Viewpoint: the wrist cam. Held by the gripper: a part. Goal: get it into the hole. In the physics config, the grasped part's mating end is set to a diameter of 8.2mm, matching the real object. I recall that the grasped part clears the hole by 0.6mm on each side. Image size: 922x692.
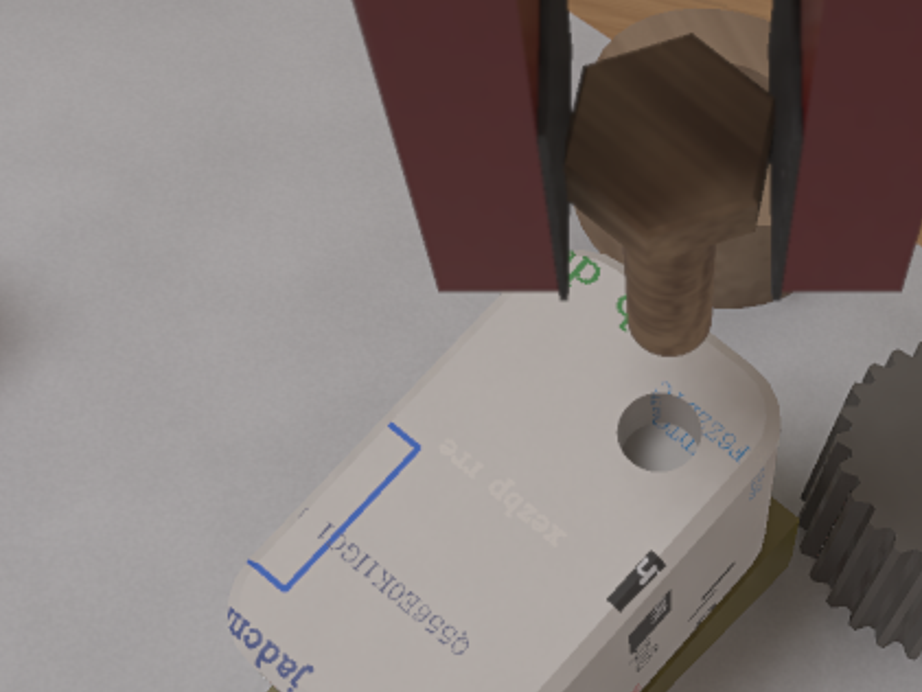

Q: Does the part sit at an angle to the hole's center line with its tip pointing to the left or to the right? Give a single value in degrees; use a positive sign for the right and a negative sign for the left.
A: 0

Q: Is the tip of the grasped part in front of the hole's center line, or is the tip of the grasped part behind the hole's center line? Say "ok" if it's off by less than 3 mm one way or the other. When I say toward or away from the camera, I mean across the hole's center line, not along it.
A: ok

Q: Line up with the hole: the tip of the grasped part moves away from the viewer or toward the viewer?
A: toward
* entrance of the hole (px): (659, 432)
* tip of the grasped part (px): (669, 317)
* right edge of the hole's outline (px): (701, 431)
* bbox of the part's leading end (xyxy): [627, 278, 712, 357]
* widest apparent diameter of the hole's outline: 85 px
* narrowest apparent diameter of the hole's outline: 79 px
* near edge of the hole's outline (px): (660, 472)
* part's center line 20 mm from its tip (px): (669, 213)
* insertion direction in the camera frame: [0.01, 0.23, 0.97]
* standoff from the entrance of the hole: 23.9 mm
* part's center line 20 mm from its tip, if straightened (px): (667, 210)
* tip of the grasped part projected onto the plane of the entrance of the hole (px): (671, 415)
